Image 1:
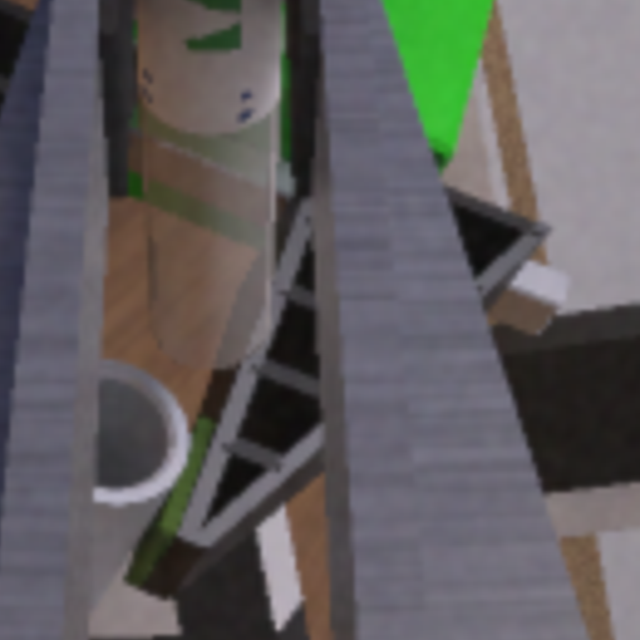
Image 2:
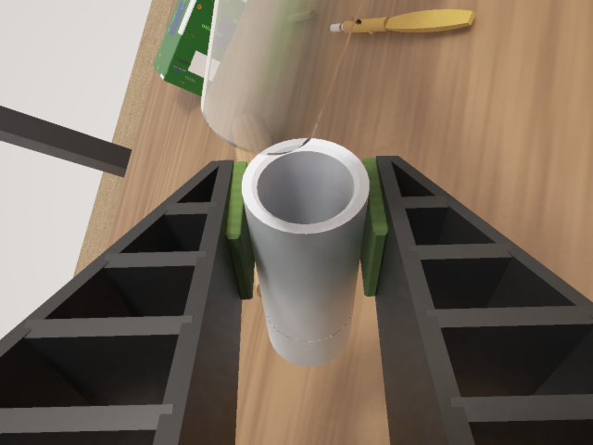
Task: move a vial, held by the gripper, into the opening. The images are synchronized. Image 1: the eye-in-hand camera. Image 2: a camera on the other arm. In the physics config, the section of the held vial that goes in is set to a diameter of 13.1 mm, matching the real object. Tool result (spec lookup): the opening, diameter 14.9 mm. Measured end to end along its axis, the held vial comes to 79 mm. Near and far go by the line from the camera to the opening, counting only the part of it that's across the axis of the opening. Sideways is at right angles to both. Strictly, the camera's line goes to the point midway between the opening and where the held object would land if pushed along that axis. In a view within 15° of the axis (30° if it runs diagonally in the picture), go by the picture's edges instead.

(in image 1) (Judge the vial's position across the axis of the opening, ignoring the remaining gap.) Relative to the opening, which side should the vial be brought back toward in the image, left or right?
Left

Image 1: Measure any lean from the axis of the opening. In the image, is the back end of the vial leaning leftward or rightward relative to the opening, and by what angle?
Leftward, 16°

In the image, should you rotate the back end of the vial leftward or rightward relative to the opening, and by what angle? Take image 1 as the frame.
Rightward, 16°

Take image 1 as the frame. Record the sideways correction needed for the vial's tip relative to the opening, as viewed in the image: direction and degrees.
Left, 16°

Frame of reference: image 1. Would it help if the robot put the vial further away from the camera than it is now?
No

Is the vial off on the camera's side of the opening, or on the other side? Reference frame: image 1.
the other side

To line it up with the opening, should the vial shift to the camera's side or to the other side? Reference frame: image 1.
the camera's side
